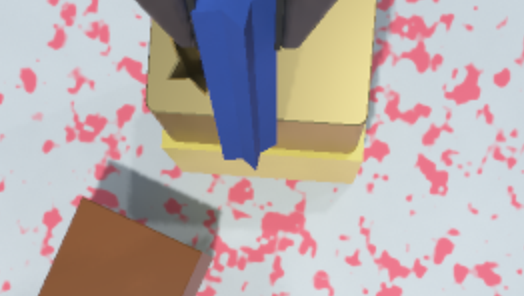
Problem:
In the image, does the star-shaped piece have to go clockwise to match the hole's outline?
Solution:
Yes.

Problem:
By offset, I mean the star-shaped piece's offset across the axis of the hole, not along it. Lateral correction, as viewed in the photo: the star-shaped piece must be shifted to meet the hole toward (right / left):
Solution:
Left

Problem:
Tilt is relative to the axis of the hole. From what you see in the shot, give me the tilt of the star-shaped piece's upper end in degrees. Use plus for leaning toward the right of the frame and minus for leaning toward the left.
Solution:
2°

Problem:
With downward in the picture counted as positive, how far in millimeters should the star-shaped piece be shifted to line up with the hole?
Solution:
-24.5 mm

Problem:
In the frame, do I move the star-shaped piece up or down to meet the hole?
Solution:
up

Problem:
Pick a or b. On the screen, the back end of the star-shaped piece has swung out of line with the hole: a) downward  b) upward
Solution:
b

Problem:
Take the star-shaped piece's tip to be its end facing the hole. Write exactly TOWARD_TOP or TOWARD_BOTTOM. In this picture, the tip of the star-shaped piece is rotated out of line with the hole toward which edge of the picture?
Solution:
TOWARD_BOTTOM
